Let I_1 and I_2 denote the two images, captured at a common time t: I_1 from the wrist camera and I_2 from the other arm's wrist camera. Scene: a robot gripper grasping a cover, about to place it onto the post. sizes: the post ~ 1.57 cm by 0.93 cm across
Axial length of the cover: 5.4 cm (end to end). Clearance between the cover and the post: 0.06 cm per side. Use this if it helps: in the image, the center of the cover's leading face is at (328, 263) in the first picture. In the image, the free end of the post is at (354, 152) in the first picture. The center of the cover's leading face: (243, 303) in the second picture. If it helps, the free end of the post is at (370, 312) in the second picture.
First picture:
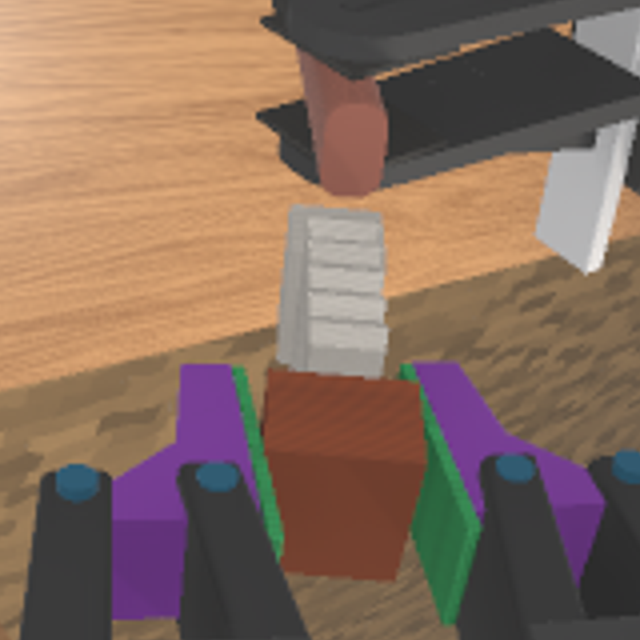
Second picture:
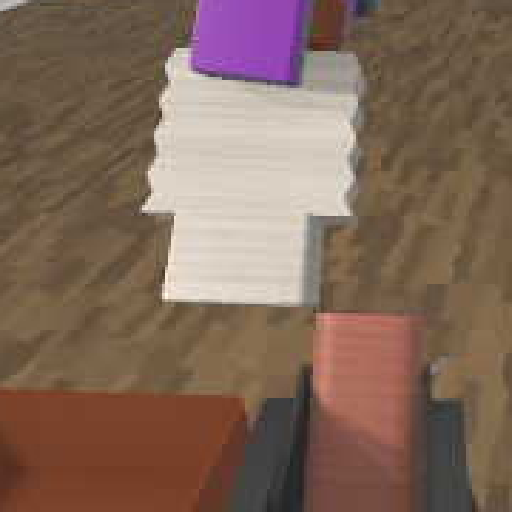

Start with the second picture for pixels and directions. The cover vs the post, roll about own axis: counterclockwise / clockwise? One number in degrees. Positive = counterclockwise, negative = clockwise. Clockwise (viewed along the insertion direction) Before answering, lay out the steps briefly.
Across its leading end, its midline runs from (176, 301) to (311, 305)
Matched to the post, that would run from (176, 301) to (311, 305)
So it's rolled about 0°
Answer: 0
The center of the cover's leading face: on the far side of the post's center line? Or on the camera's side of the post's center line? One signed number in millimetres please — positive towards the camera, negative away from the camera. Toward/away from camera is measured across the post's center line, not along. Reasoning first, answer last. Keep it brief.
The second picture: leading end at (243, 303), post at (370, 312)
The first picture: leading end at (328, 263), post at (354, 152)
Let g be the gap along the axis, d the offset away from the second picture's camera, and s the offset to the right in the second picture
s ≈ -18.7 mm
In the second picture it looks 0.8 mm out along the axis: 1.0 g + 0.06 d = 0.8
In the first picture it looks -7.5 mm across the axis (right is positive): -0.99 d + 0.14 s = -7.5
Solving: g = 0.5 mm, d = 4.9 mm
Answer: -4.9
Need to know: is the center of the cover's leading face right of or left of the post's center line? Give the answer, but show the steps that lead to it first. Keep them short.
Leading end at (243, 303), post at (370, 312)
Gap along the axis ≈ 0.6 mm
Pushed straight on, it lands at (243, 308)
Its miss has a component of 127.4 px left
Scale that way ≈ 6.8 px/mm
Offset = 127.4 / 6.8 = 18.7 mm
Answer: left
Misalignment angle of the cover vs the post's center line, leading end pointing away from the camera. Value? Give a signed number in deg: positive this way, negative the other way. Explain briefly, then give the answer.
If it were straight, the cover would be seen about 87° from end-on
It's seen about 91° from end-on
Its rear end leans 91 - 87 = 4° away from the camera, so its leading end points towards the camera
Answer: -4
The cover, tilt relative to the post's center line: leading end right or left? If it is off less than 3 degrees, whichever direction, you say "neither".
neither
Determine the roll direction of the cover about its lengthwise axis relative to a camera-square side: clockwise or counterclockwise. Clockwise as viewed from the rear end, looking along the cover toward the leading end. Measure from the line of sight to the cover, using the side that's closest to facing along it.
clockwise
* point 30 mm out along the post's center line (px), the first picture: (380, 271)
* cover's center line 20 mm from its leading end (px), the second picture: (258, 171)
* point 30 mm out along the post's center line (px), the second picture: (380, 112)
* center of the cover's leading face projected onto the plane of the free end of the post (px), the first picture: (328, 261)
